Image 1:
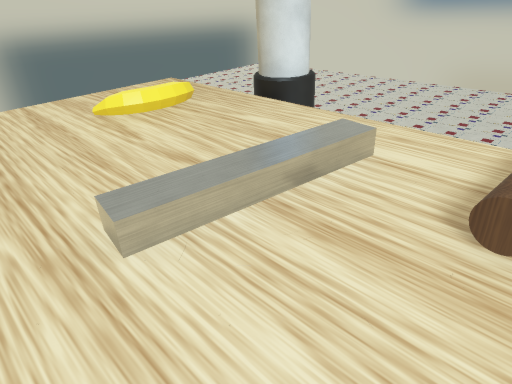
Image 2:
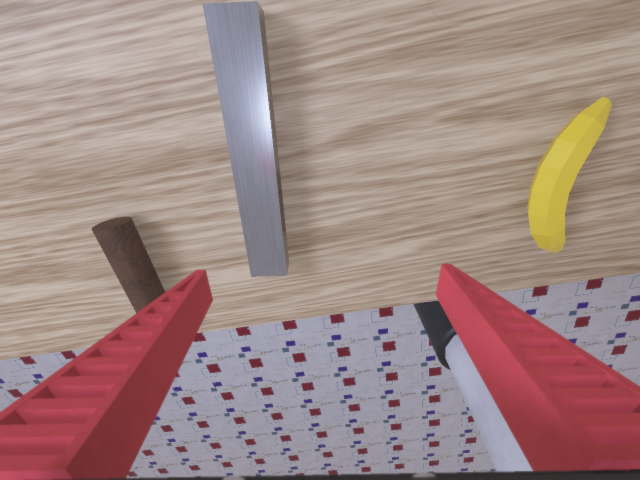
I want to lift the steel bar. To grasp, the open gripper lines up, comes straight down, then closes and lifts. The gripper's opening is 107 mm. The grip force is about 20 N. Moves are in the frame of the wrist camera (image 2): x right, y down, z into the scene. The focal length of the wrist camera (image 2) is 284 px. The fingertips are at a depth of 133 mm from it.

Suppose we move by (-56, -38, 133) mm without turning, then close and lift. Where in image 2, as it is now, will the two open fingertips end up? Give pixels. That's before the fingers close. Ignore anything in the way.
(204, 221) and (318, 218)

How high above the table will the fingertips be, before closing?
10 mm

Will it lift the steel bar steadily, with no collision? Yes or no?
No

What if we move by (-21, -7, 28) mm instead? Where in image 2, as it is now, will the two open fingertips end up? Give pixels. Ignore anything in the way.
(192, 264) and (381, 260)

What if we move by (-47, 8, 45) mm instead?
(162, 287) and (332, 283)

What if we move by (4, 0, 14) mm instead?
(226, 280) and (433, 275)

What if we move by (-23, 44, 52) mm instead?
(205, 340) and (369, 336)

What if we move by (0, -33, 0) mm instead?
(209, 213) and (438, 207)

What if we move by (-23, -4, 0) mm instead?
(160, 276) and (388, 271)

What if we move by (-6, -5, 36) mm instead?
(223, 267) and (403, 263)

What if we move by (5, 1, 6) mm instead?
(224, 284) and (443, 279)
